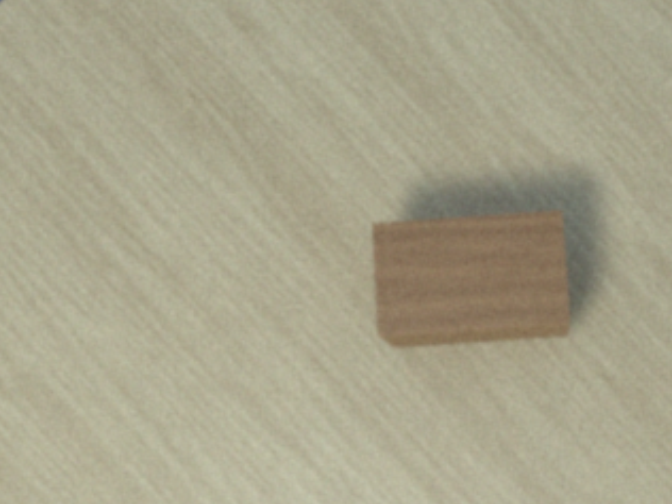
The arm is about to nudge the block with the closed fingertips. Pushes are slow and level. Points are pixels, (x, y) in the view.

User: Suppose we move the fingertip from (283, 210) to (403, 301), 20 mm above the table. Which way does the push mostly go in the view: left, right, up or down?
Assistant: right

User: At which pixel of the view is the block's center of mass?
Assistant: (474, 282)

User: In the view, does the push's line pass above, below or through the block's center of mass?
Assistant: Below it

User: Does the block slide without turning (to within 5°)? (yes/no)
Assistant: no
